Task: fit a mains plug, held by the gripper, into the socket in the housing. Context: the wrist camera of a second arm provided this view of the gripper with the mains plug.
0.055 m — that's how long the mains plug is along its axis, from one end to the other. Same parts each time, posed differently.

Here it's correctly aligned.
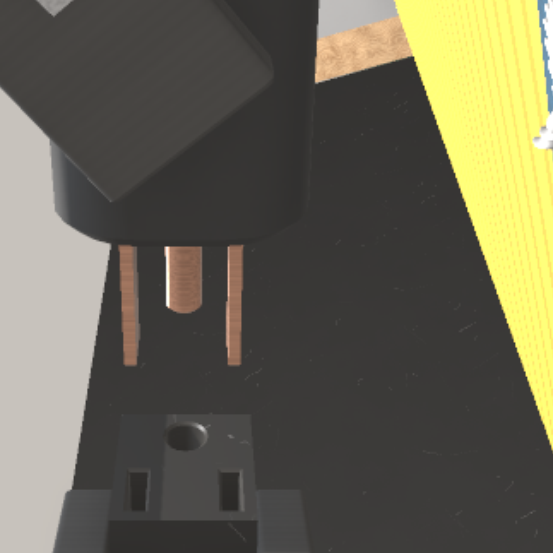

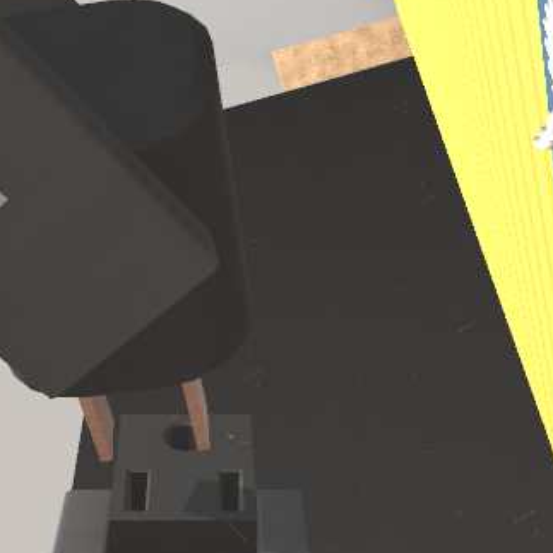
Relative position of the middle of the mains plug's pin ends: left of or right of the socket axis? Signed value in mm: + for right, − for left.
-4
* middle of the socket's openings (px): (184, 463)
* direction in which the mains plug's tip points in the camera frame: [0.14, 0.75, 0.65]

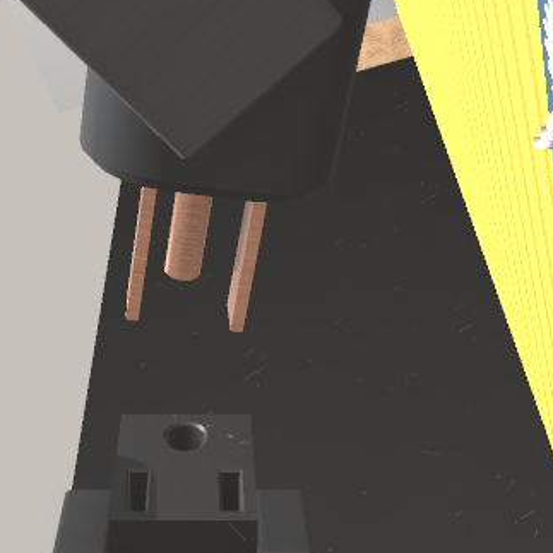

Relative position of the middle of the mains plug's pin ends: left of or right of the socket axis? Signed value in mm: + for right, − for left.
0
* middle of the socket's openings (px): (184, 463)
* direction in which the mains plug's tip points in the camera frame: [-0.15, 0.92, 0.37]

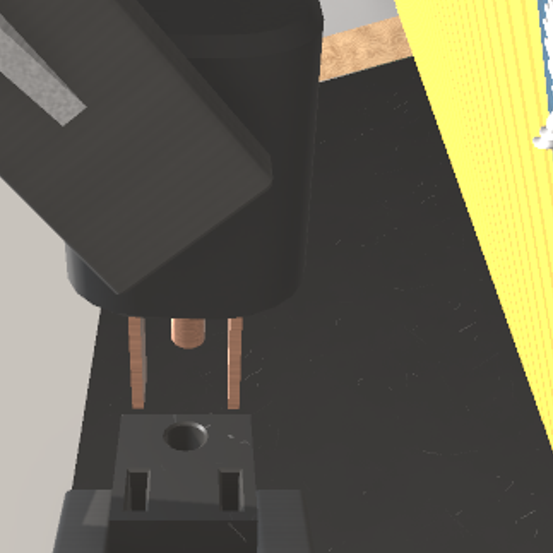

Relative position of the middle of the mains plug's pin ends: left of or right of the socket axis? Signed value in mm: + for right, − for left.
0
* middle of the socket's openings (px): (184, 463)
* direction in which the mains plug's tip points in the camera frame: [0.00, 0.84, 0.54]

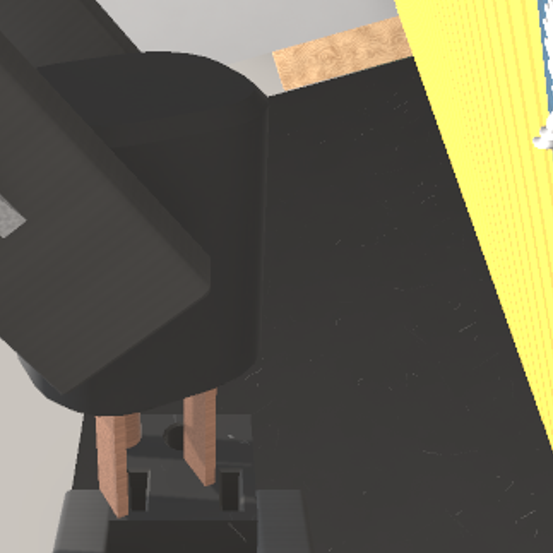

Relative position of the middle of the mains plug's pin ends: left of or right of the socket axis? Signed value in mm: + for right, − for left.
-6
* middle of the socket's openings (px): (184, 463)
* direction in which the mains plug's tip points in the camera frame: [0.00, 0.91, 0.42]

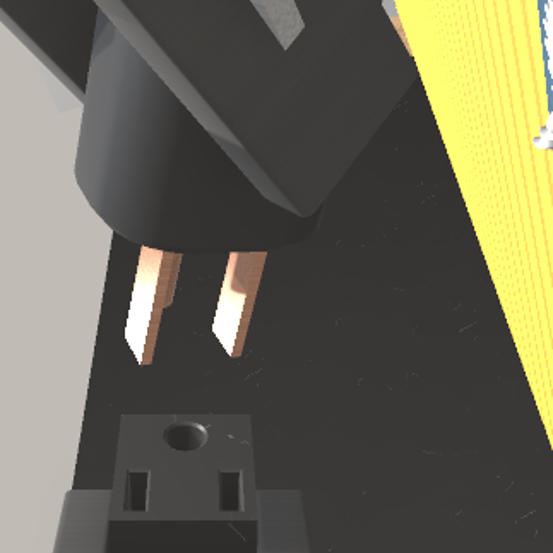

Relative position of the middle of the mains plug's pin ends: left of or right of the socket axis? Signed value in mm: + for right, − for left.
-2
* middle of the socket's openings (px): (184, 463)
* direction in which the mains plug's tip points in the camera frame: [-0.19, 0.88, 0.43]

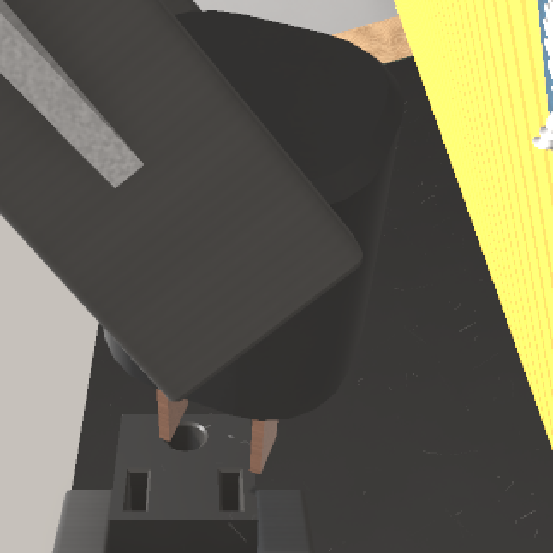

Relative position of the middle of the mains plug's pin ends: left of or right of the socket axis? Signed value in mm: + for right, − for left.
7
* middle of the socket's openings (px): (184, 463)
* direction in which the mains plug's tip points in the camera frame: [0.00, 0.71, 0.70]

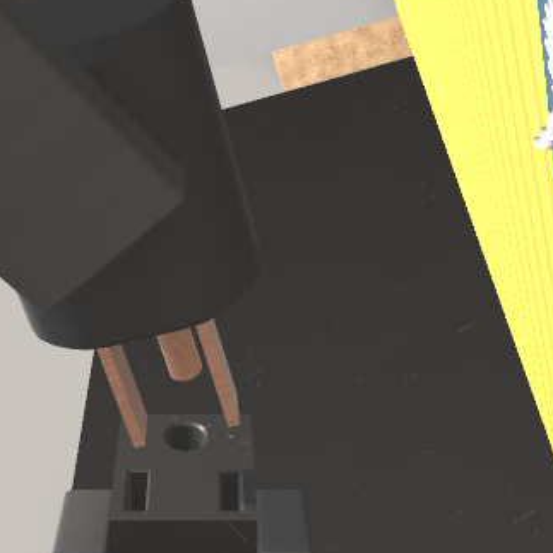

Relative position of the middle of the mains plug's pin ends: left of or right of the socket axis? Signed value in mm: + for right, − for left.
0
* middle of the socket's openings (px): (184, 463)
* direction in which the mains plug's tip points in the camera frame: [0.26, 0.87, 0.43]
